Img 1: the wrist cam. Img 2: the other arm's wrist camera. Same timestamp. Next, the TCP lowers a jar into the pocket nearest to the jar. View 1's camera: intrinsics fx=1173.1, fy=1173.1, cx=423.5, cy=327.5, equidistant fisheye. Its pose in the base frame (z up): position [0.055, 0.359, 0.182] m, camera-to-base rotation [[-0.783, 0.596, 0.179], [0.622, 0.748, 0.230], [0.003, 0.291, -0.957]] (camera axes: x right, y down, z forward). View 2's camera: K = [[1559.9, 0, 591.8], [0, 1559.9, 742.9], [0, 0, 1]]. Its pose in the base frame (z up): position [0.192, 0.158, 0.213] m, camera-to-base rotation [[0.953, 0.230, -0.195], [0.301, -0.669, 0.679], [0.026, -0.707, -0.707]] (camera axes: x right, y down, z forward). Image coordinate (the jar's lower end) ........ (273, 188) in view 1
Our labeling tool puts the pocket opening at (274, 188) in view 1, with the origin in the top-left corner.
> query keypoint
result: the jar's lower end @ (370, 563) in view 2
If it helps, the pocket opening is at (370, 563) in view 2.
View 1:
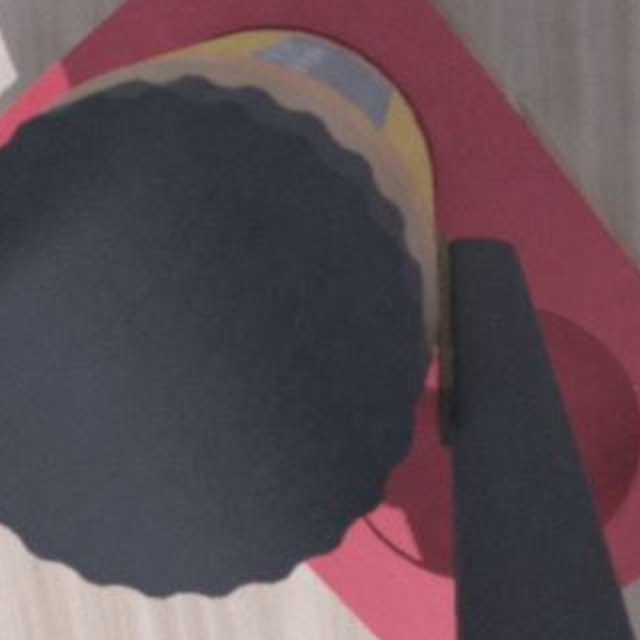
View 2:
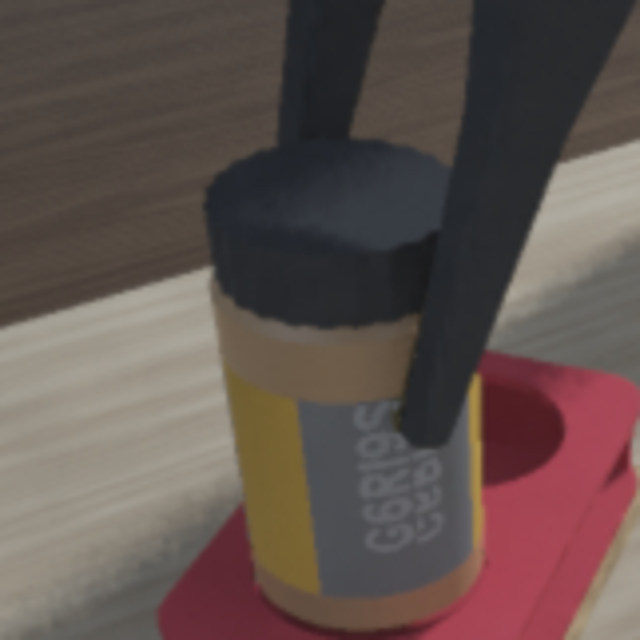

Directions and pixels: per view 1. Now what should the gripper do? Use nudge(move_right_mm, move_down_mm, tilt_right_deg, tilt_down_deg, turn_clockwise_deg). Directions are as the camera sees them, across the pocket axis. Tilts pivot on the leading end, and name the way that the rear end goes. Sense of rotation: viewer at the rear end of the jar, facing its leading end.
nudge(0.2, 0.0, 0, 0, 0)
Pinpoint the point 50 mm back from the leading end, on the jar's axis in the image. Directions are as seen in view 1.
(207, 283)
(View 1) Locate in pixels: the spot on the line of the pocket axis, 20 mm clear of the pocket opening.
(254, 218)
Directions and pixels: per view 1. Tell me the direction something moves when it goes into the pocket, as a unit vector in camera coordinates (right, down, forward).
[0.00, -0.29, 0.96]
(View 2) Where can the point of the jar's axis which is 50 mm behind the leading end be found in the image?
(347, 326)
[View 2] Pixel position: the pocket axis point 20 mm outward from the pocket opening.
(361, 476)
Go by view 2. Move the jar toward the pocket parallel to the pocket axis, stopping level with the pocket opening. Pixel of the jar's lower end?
(370, 564)
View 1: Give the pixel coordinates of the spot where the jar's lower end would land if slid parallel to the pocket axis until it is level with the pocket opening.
(273, 187)
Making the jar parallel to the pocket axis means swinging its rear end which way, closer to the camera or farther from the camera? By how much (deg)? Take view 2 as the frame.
0°
